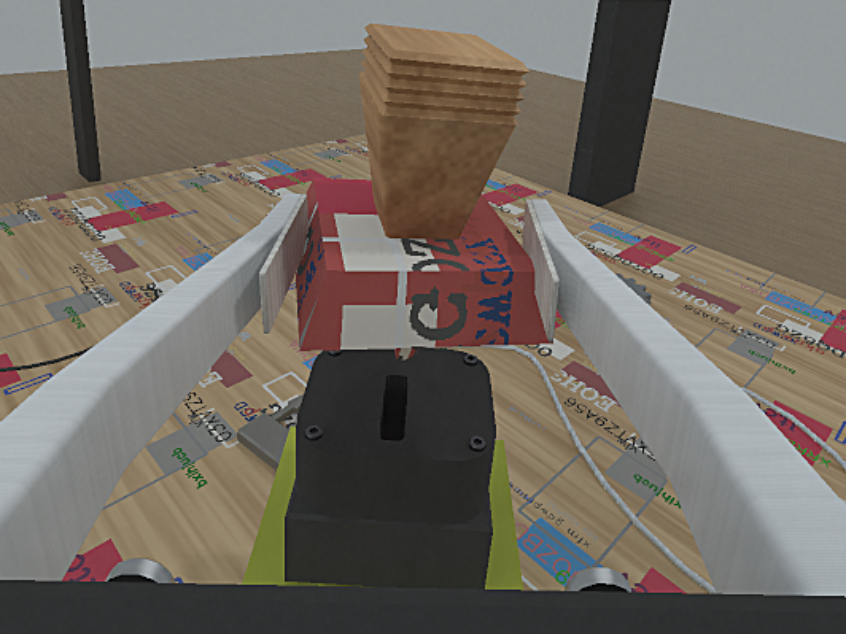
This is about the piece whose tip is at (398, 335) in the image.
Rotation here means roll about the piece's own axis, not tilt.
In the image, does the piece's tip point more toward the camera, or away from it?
away
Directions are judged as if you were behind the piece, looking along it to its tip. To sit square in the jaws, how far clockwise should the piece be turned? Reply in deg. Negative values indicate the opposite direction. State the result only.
14
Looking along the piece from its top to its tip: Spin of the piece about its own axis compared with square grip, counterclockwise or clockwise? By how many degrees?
14 deg counterclockwise
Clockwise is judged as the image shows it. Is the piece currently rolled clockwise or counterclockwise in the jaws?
counterclockwise
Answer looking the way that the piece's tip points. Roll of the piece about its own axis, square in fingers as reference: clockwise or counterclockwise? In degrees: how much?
14 deg counterclockwise
